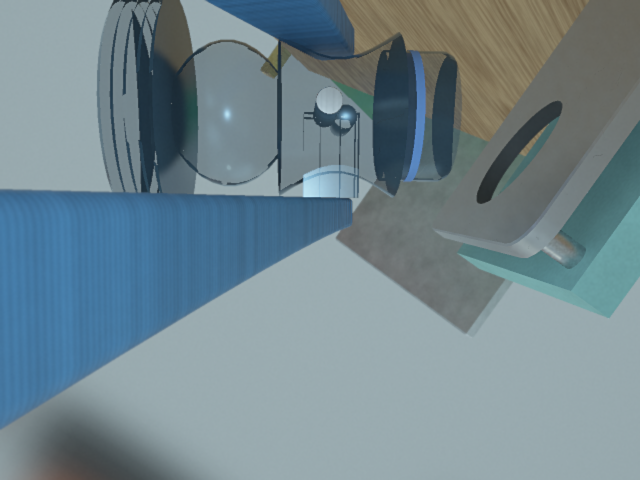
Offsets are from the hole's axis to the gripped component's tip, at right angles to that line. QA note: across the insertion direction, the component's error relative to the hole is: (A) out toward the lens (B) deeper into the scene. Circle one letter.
A

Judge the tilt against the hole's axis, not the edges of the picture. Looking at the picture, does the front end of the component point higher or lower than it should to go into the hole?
higher

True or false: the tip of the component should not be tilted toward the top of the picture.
True

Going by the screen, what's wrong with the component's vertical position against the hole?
It's low

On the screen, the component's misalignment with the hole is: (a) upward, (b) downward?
(b) downward

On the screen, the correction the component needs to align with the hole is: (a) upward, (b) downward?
(a) upward
